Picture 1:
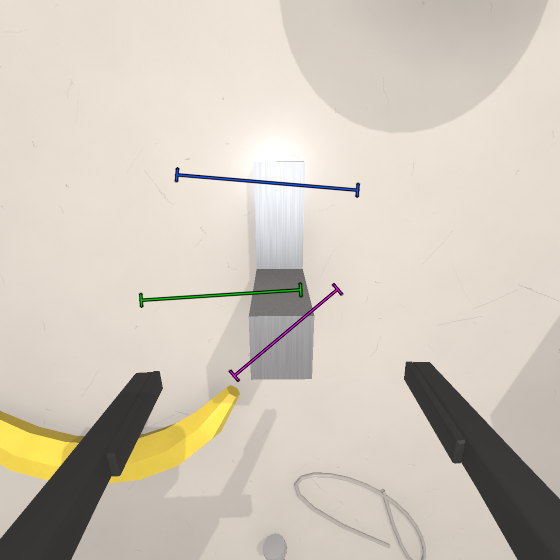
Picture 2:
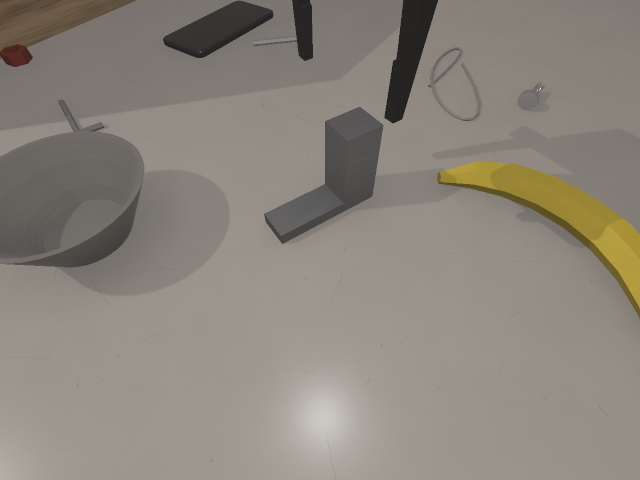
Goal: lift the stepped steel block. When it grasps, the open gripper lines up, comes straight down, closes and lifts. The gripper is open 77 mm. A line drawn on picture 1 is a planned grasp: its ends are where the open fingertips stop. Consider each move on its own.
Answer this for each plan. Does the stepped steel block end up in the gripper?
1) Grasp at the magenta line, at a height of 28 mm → No.
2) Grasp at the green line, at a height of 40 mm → No.
